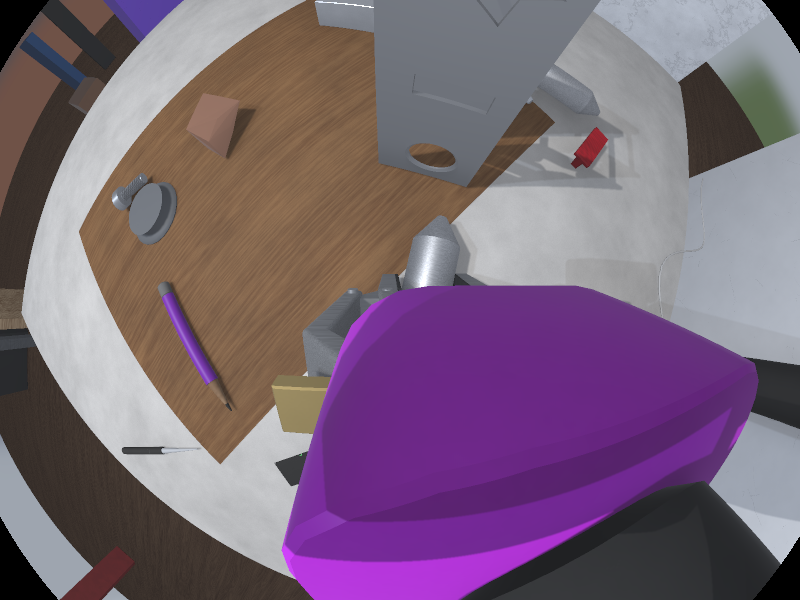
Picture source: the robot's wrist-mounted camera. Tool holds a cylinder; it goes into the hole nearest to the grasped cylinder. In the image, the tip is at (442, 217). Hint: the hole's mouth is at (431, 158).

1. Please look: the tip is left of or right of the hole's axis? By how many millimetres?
Right, 16.3 mm

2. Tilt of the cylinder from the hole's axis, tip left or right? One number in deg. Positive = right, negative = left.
-2

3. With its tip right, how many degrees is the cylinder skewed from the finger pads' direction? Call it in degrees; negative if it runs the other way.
14

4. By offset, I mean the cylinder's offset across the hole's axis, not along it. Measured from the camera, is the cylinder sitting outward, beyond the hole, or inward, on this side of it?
Outward
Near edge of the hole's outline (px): (433, 146)
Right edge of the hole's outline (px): (454, 164)
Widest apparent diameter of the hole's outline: 48 px
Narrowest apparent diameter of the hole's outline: 23 px
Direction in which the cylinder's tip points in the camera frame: [0.22, -0.97, 0.07]
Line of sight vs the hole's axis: 60°
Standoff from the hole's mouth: 34.0 mm
